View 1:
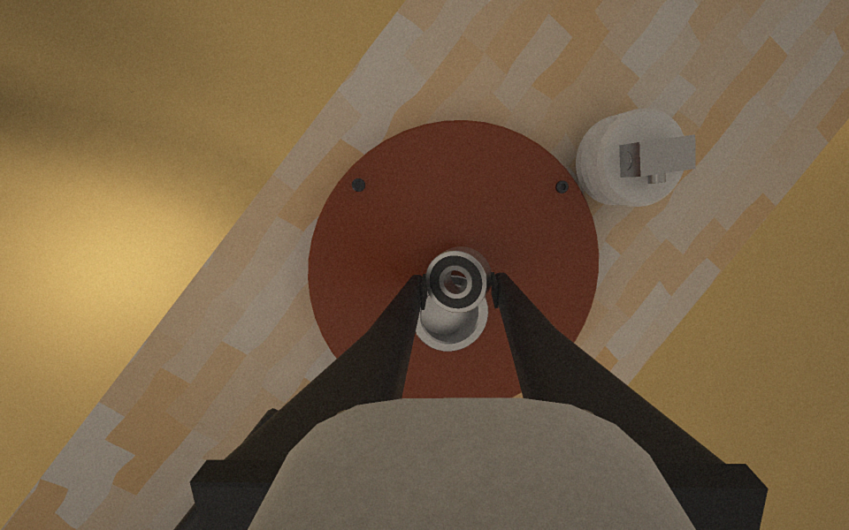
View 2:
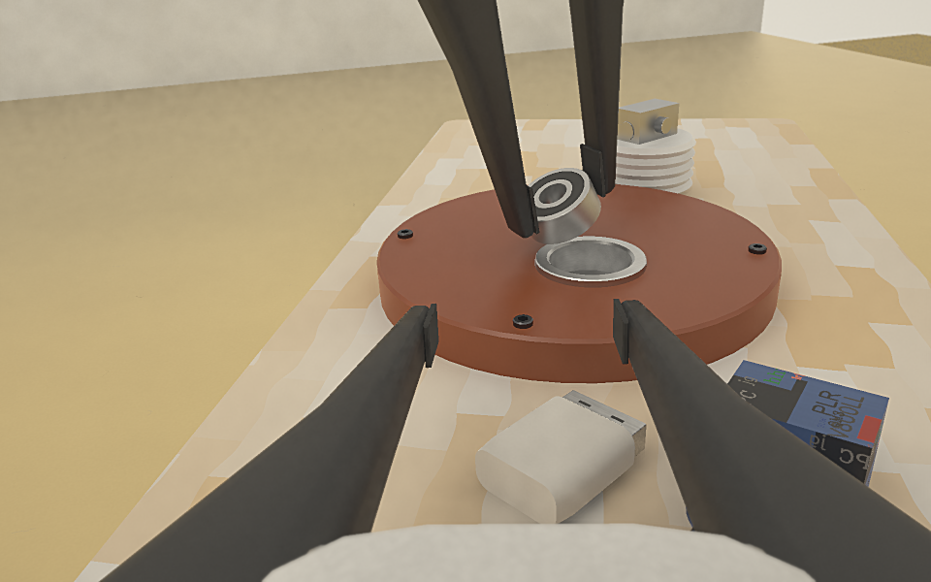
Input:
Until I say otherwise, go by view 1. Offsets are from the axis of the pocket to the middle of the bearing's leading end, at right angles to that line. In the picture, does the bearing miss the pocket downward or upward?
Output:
It misses upward in the picture.
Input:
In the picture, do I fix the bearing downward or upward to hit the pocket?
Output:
Fix it downward in the picture.
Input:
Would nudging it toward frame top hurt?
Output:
Yes
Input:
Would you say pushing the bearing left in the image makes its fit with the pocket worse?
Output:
No
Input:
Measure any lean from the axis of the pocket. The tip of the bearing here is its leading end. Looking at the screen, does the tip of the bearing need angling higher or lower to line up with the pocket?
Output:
Lower
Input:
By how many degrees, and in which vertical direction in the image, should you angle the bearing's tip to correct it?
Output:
2° down
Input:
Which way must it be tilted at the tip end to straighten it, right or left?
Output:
left
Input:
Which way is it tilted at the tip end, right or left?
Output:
right
